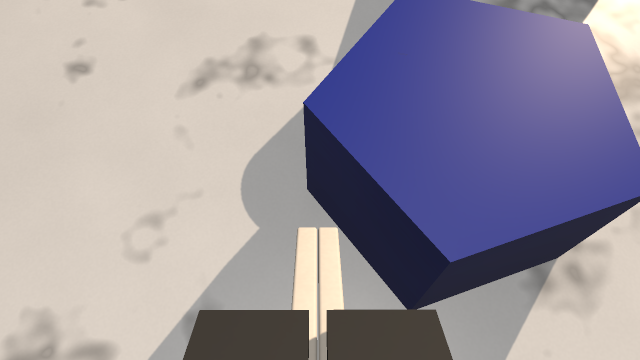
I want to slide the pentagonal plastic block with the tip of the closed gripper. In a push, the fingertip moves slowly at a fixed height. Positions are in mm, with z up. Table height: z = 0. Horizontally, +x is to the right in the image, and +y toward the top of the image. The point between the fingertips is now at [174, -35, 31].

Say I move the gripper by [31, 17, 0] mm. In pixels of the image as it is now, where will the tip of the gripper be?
[465, 177]

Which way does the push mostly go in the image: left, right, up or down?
right

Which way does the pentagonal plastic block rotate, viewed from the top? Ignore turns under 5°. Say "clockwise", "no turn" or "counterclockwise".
counterclockwise

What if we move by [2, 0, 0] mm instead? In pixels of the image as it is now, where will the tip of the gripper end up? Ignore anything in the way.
[329, 258]

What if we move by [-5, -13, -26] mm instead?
[294, 350]

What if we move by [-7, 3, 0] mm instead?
[281, 245]
